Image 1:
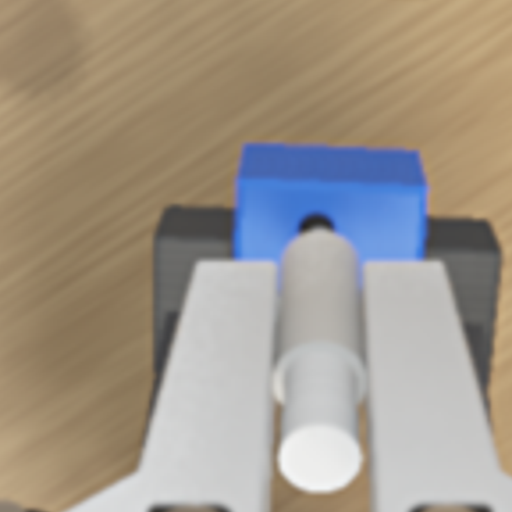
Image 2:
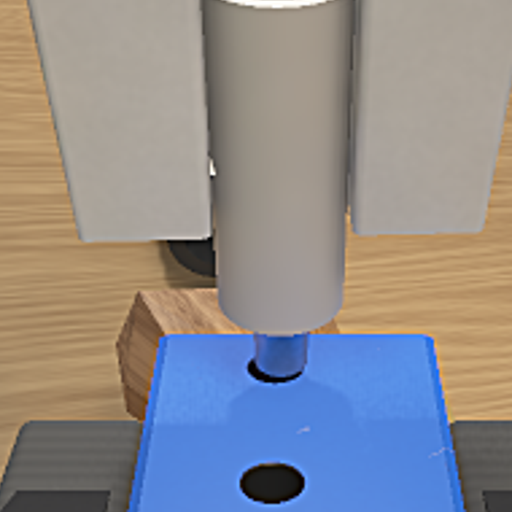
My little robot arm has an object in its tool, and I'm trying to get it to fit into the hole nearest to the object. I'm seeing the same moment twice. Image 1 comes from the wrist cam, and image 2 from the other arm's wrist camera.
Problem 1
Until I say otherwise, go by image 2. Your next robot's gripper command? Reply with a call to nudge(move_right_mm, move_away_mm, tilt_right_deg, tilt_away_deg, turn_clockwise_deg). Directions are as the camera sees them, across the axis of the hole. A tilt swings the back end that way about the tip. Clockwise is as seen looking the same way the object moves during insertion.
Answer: nudge(-0.5, 1.1, 0, 7, 0)
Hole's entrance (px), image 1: [316, 230]
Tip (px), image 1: [320, 242]
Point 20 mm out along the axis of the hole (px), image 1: [316, 295]
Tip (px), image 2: [281, 360]
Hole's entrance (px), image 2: [275, 367]
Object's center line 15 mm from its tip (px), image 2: [279, 192]
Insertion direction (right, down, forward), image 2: [0.00, 0.80, 0.60]
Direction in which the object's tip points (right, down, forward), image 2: [0.00, 0.73, 0.69]
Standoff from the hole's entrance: 1.4 mm
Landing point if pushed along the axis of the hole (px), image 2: [281, 375]
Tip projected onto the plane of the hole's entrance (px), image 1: [320, 238]
